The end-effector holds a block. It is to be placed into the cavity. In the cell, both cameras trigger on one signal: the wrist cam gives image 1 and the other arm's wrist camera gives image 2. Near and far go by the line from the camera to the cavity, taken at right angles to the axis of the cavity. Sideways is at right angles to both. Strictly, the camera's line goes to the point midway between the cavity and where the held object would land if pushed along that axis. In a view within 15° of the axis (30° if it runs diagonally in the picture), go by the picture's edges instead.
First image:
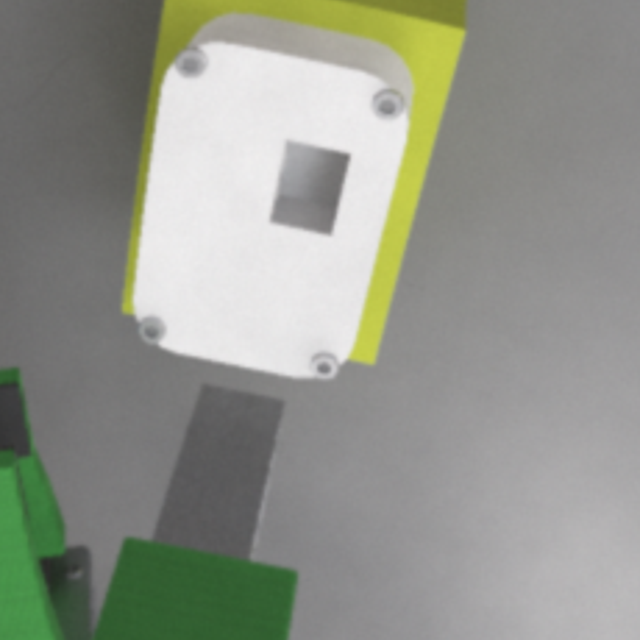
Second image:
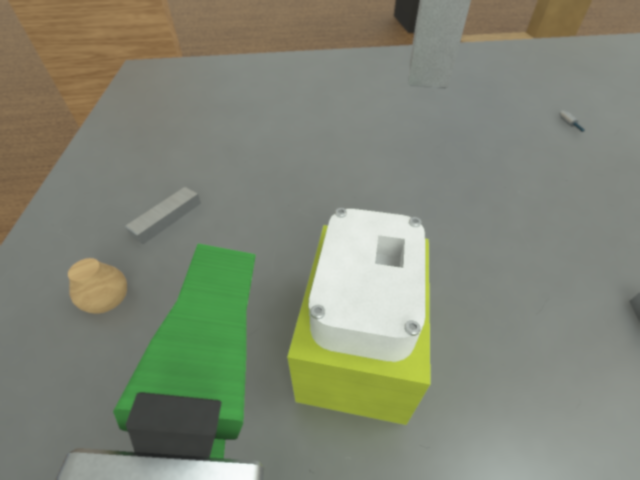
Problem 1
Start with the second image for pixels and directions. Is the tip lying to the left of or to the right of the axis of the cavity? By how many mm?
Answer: 0 mm

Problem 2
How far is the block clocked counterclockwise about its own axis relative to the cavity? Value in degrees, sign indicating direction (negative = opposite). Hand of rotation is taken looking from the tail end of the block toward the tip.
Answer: 0
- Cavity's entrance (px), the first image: (309, 188)
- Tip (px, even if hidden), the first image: (236, 437)
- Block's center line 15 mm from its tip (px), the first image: (219, 501)
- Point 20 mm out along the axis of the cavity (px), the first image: (296, 228)
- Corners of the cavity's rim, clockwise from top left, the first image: (285, 139), (351, 153), (332, 236), (268, 223)
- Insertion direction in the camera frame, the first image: [-0.02, -0.64, 0.76]
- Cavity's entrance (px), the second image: (390, 250)
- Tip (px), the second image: (427, 76)
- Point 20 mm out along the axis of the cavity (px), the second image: (396, 223)
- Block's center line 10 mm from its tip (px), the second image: (434, 44)
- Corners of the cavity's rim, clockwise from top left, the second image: (378, 235), (405, 238), (403, 268), (374, 263)
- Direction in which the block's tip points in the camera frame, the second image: [0.01, 0.68, 0.74]
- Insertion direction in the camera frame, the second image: [0.01, 0.68, 0.74]
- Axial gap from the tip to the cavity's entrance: 90 mm
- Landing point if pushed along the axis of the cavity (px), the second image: (390, 252)
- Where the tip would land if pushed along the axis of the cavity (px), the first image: (308, 191)
